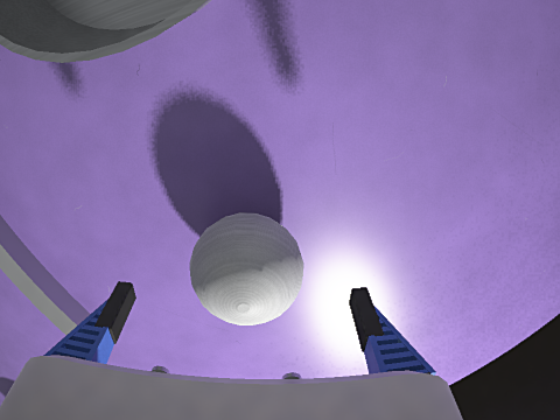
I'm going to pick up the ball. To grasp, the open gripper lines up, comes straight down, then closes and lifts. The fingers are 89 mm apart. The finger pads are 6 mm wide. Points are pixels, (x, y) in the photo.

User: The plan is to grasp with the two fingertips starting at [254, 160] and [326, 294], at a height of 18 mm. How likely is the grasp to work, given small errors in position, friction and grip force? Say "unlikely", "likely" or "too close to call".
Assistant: unlikely
